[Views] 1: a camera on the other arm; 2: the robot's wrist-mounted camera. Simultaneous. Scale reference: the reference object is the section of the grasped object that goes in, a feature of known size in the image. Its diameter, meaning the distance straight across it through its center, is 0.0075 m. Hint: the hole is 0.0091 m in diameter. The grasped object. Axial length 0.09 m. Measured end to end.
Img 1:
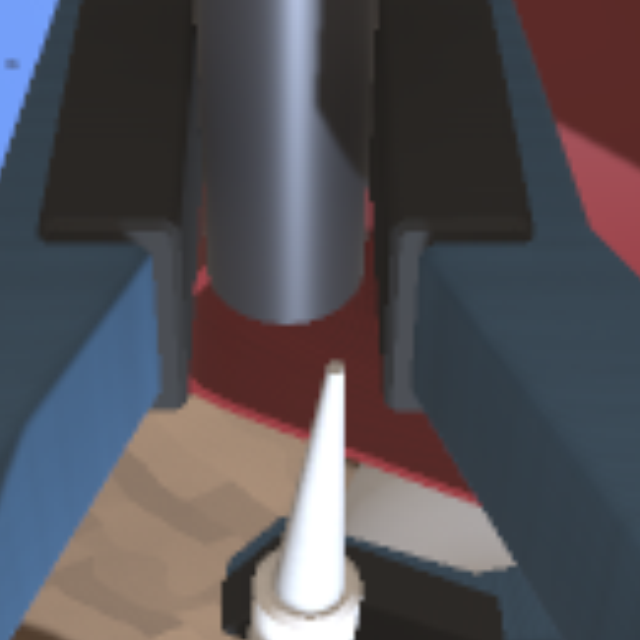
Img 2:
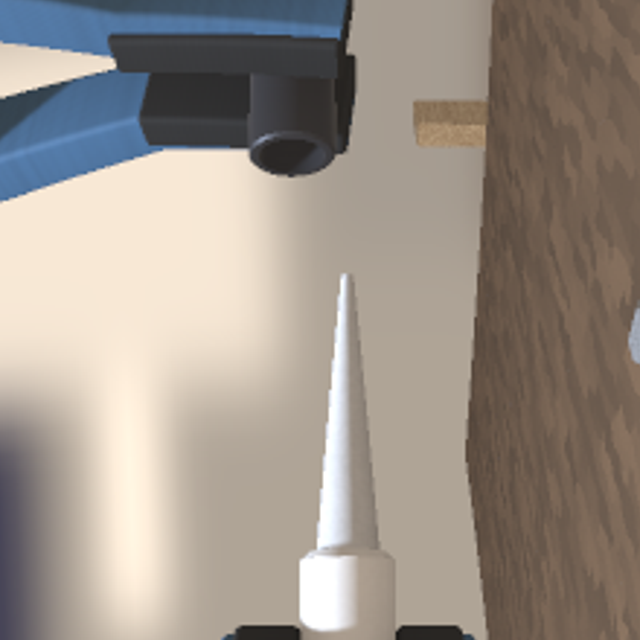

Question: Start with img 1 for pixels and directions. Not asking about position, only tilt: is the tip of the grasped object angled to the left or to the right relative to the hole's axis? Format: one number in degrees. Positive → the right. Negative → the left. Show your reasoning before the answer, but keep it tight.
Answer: Tip at (336, 368)
30 mm back along its center line: (311, 555)
If it were straight, that would be at (329, 552)
The difference has a component of 17.6 px to the left
At about 9.91 px/mm, that's 17.6 / 9.91 = 1.8 mm
Its tail end leans asin(1.8 / 30) = 3° that way, so its tip points to the right
Answer: +3
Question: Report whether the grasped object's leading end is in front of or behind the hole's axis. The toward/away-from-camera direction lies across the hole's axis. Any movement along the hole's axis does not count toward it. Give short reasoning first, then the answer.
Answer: Img 1: tip at (336, 368), hole at (285, 267)
Img 2: tip at (347, 276), hole at (292, 156)
Let g be the gap along the axis, d the offset away from img 1's camera, and s the offset to the right in img 1
s ≈ 4.2 mm
In img 1 it looks 8.8 mm out along the axis: 0.67 g - 0.74 d + 0.02 s = 8.8
In img 2 it looks 6.9 mm across the axis (right is positive): 0.99 d - 0.1 s = 6.9
Solving: g = 21.2 mm, d = 7.4 mm
Answer: Behind
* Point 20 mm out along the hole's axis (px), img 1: (285, 427)
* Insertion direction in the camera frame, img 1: [0.00, -0.75, -0.66]
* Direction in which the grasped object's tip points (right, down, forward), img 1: [0.06, -0.76, -0.65]
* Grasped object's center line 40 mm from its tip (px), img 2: (348, 595)
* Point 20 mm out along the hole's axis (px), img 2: (291, 285)
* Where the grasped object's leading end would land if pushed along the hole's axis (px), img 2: (345, 137)
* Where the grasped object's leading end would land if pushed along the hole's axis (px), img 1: (342, 199)
